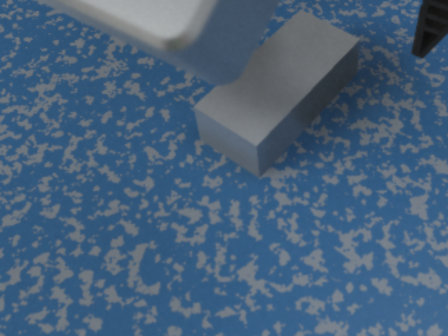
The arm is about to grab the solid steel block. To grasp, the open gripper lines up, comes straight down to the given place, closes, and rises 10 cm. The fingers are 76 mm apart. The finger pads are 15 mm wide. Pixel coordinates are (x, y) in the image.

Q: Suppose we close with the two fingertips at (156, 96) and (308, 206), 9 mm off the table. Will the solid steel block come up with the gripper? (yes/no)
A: yes
